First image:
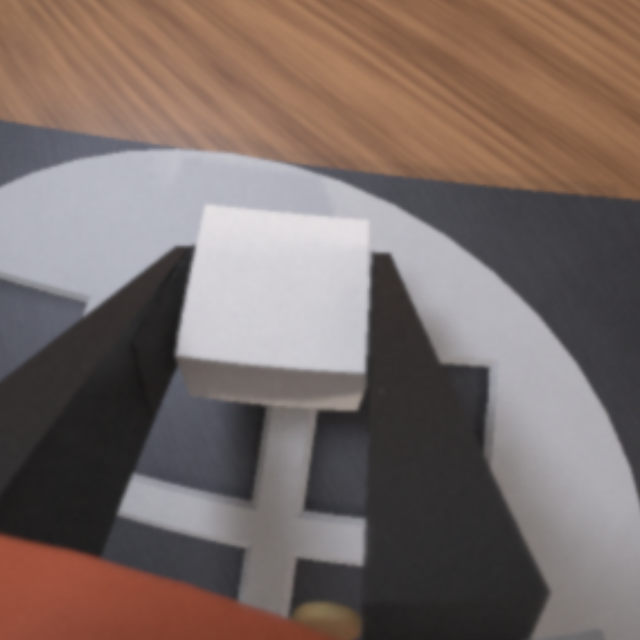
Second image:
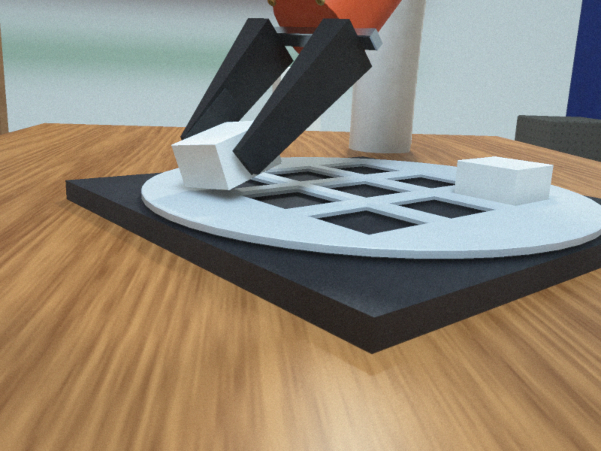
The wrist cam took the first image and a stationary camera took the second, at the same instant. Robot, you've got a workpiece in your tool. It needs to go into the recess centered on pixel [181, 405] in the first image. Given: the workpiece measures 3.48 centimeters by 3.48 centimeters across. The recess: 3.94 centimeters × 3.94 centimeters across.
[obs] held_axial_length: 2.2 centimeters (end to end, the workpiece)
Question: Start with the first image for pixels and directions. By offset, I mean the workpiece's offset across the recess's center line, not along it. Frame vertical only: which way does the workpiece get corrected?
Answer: Toward the bottom
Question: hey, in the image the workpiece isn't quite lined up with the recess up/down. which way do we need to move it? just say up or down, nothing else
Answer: down
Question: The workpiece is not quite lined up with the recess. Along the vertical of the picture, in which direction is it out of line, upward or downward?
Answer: Upward
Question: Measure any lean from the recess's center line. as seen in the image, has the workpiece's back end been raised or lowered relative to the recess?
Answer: it's been raised.
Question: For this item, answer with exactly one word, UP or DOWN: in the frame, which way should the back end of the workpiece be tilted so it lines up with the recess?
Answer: DOWN
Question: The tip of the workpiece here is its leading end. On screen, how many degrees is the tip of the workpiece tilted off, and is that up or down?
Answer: 16.2°, down
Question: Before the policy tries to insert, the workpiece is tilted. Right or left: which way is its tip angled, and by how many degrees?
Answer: Left, 6.9 degrees
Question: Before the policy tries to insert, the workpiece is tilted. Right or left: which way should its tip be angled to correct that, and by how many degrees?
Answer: Right, 6.9 degrees
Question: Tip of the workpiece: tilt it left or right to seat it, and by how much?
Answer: Right by 6.9°
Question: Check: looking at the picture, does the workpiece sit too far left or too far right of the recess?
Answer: Too far right
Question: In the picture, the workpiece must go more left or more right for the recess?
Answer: More left
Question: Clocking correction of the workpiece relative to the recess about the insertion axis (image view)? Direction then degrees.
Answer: CW 6.0 deg
